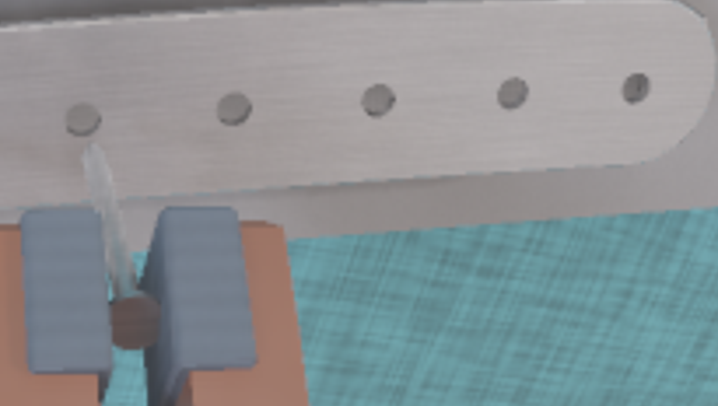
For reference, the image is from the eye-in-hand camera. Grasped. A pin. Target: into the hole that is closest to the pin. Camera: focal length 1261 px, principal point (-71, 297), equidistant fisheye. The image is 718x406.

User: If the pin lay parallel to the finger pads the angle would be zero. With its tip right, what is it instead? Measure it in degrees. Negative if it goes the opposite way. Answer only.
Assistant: 0
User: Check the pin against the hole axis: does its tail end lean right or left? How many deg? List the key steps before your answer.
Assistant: Tip at (90, 142)
30 mm back along its center line: (122, 275)
If it were straight, that would be at (123, 274)
The difference has a component of 0.9 px left
At about 10.27 px/mm, that's 0.9 / 10.27 = 0.1 mm
Its tail end leans asin(0.1 / 30) = 0° that way
Final answer: 0 degrees
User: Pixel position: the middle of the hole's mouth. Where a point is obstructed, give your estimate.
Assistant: (82, 120)
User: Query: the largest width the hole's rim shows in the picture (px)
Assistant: 37 px
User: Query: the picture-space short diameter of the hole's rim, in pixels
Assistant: 33 px
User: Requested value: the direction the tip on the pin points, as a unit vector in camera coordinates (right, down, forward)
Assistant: [0.01, -0.53, 0.85]
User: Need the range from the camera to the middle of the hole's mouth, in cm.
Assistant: 15.6 cm
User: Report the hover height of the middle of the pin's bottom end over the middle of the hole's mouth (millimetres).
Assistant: 7.9 mm
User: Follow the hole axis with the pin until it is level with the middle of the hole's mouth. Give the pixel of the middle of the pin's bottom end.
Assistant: (83, 115)
